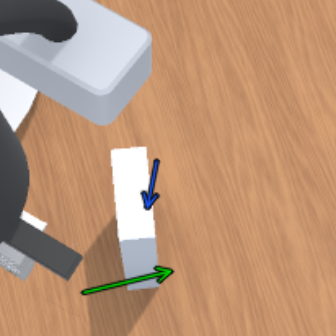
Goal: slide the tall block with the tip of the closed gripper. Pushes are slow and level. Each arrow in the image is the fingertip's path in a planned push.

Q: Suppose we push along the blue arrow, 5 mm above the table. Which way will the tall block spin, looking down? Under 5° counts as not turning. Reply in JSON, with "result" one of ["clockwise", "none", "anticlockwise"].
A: {"result": "none"}
